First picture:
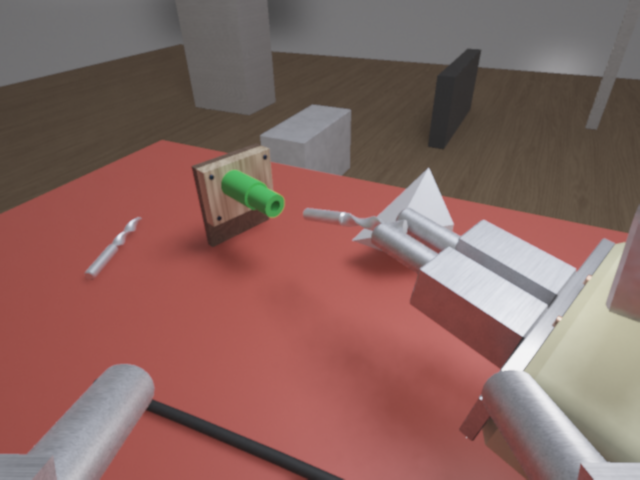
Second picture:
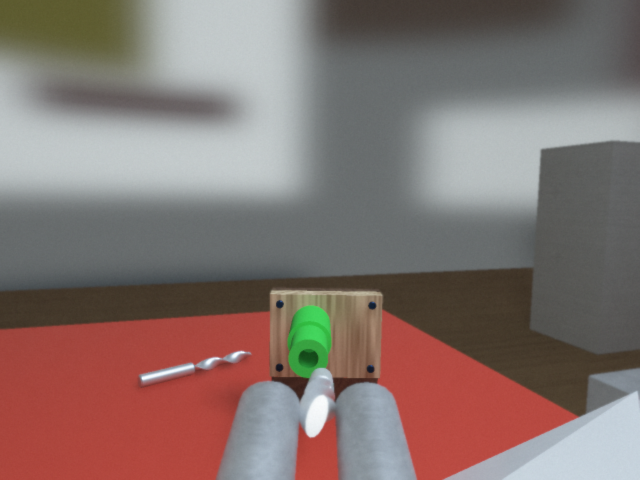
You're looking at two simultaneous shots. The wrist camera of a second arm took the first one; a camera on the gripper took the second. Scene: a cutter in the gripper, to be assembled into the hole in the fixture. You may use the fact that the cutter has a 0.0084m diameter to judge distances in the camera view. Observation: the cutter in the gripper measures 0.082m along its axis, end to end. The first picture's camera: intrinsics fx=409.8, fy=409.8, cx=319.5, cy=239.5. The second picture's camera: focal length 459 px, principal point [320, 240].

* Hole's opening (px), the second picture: [308, 358]
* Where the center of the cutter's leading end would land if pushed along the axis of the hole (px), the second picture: [321, 354]
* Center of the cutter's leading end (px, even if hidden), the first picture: [306, 214]
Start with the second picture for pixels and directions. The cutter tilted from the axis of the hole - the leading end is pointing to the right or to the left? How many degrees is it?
Right, 1 degree
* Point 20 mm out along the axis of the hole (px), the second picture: [306, 376]
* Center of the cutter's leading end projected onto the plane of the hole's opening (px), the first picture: [281, 200]
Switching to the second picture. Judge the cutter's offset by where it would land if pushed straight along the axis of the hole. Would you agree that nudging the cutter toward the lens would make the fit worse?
Yes
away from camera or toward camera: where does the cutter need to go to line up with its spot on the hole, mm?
away from camera, 2.1 mm
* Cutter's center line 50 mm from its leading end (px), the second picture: [319, 396]
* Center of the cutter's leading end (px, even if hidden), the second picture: [321, 379]
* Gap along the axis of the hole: 2.69 cm
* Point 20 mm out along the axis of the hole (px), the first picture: [294, 216]
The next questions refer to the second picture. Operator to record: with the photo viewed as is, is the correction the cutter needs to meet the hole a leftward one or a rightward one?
Leftward
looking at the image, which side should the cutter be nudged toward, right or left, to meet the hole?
left
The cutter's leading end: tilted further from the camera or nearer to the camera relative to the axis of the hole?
Further
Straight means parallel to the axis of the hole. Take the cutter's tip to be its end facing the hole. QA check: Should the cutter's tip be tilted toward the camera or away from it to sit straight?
The tip should be tilted 17° toward the camera.
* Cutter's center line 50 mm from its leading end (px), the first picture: [360, 221]
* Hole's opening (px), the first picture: [275, 206]
